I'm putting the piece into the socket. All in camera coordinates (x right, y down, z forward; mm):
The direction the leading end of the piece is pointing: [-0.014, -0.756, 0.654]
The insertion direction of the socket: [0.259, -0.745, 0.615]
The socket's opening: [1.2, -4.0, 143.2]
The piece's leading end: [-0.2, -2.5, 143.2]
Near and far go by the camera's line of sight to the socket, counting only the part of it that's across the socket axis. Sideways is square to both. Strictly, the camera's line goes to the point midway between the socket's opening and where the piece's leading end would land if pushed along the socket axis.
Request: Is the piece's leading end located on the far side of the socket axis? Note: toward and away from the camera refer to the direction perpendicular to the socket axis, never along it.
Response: yes

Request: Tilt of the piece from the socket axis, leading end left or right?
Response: left

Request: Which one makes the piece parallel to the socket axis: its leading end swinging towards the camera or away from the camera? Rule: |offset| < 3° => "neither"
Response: towards

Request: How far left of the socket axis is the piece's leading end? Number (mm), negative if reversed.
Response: 0.8
